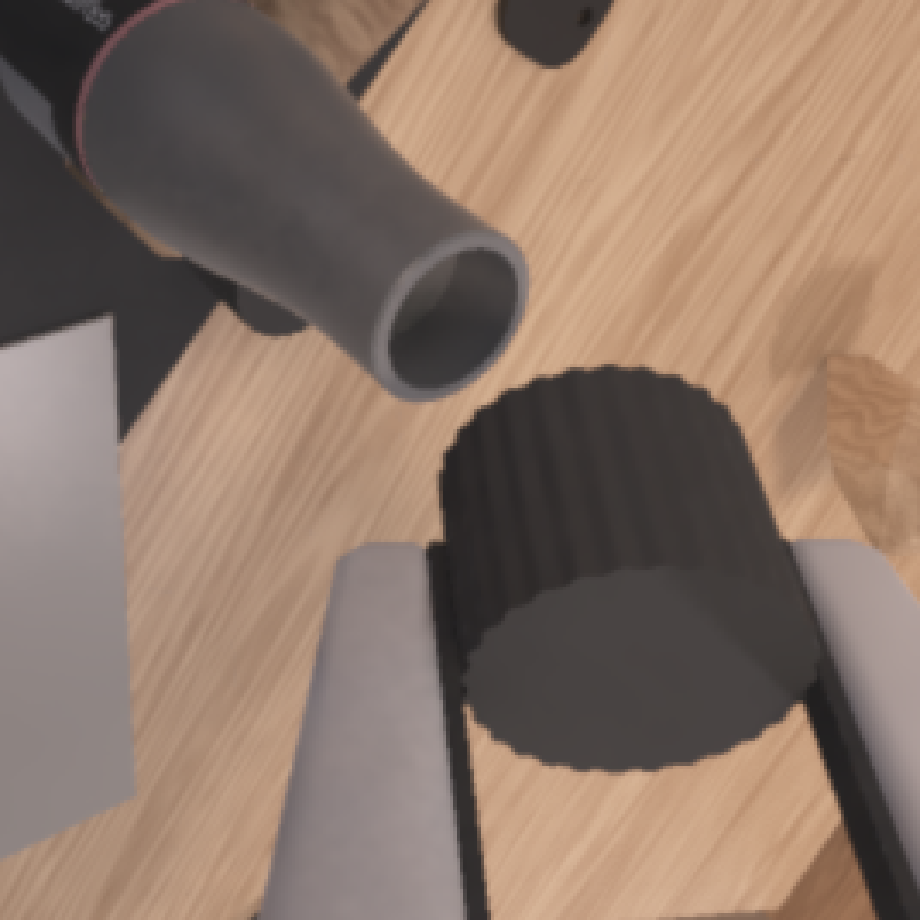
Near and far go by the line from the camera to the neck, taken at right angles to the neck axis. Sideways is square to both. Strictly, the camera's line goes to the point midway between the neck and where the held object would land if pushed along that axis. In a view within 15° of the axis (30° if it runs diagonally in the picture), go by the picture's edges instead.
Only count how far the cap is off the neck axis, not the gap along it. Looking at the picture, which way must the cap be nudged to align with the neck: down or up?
Up

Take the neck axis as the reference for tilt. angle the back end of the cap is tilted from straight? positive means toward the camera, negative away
+16°

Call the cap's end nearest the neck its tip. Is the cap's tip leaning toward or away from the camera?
It's leaning away from the camera.

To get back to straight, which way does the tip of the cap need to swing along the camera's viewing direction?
Toward the camera

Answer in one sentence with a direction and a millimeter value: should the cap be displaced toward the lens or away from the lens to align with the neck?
It should be displaced 3.0 mm away from the lens.

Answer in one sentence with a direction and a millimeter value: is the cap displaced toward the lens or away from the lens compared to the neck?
It is displaced 3.0 mm toward the lens.

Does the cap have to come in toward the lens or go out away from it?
out

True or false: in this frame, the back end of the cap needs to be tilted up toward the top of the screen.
True
